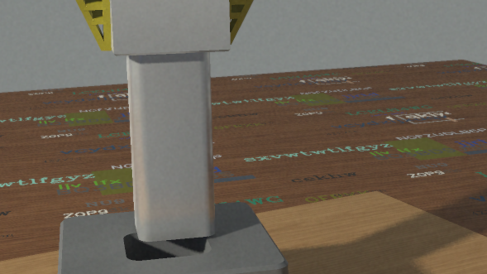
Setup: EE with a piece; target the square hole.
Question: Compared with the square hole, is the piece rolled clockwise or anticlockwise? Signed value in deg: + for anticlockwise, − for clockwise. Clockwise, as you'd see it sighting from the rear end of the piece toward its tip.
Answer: 0

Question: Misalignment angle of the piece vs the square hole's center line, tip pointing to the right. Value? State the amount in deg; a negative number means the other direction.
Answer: 0

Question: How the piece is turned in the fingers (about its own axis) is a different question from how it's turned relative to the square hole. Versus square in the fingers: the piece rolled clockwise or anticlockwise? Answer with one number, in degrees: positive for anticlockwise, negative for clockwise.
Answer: 0

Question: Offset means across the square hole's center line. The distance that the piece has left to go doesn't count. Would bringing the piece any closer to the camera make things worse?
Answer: No
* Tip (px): x=174, y=227
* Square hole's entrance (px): x=166, y=243
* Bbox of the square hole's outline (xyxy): [122, 226, 213, 262]
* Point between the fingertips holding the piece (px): x=166, y=45
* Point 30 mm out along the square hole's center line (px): x=163, y=184
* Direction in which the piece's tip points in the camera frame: [0.02, 0.98, 0.19]
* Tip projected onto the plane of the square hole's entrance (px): x=174, y=230
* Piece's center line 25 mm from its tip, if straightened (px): x=172, y=180
